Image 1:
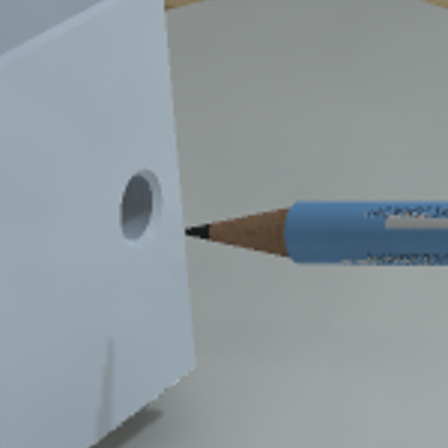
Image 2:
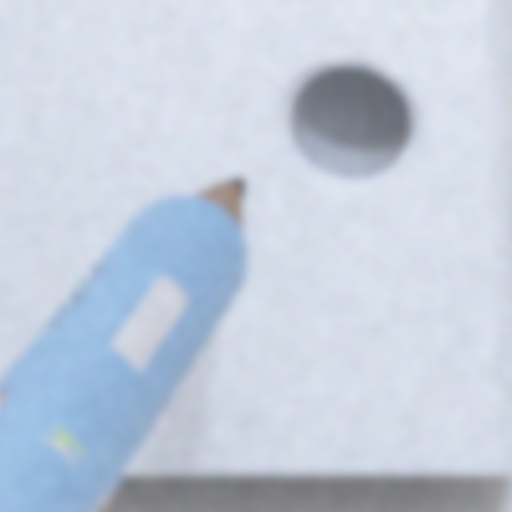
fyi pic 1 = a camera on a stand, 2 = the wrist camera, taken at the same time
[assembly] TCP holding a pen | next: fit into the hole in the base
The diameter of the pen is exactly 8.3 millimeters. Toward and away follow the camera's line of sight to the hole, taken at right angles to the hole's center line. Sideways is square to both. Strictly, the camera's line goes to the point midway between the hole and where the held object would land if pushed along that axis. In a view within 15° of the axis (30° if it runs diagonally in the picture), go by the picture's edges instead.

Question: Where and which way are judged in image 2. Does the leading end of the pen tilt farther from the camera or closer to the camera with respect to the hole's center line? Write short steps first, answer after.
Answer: If it were straight, the pen would be seen about 25° from end-on
It's seen about 19° from end-on
Its back end leans 25 - 19 = 6° closer to the camera, so its leading end points farther from the camera
Answer: Farther
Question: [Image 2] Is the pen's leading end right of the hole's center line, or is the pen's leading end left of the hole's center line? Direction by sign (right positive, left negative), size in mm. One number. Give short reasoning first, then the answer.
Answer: Leading end at x=239, y=181, hole at x=348, y=127
Gap along the axis ≈ 10.5 mm
Pushed straight in, it lands at x=266, y=126
Its miss has a component of 74.8 px left
Scale that way ≈ 13.79 px/mm
Offset = 74.8 / 13.79 = 5.4 mm
Answer: -5.4
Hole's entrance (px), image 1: x=141, y=208
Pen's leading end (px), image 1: x=186, y=231
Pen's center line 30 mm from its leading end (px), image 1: x=384, y=233
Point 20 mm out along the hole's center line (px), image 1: x=270, y=225
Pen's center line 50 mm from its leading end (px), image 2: x=46, y=447
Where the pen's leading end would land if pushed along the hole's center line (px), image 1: x=118, y=223
